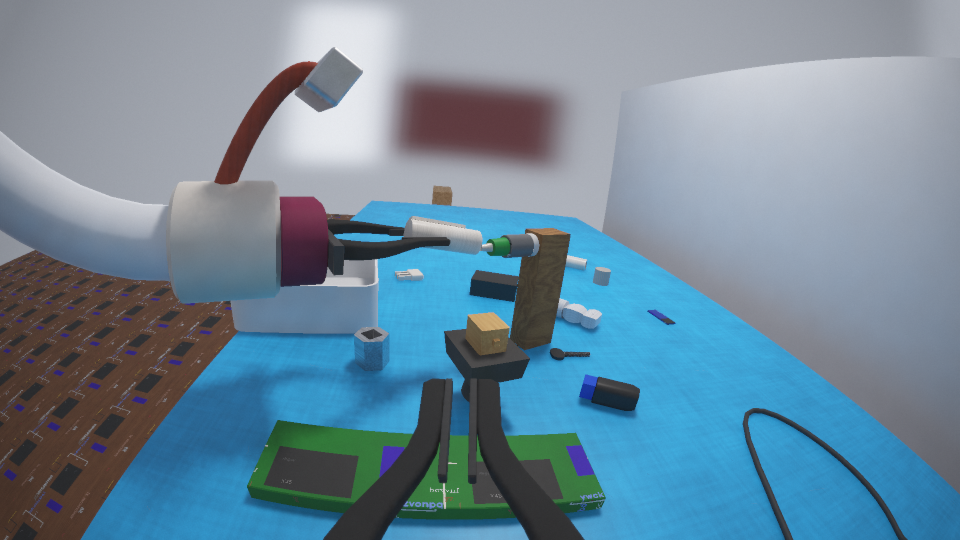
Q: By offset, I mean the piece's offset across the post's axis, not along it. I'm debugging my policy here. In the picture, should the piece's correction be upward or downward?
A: Downward
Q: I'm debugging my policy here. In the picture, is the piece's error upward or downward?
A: Upward
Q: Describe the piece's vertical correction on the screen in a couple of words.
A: Move it down
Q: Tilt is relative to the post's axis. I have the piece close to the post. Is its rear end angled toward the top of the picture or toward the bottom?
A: Top
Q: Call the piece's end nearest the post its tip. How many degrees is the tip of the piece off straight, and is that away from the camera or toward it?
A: 3.6°, toward the camera
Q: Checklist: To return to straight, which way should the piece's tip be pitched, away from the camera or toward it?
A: The tip should be pitched 3.6° away from the camera.
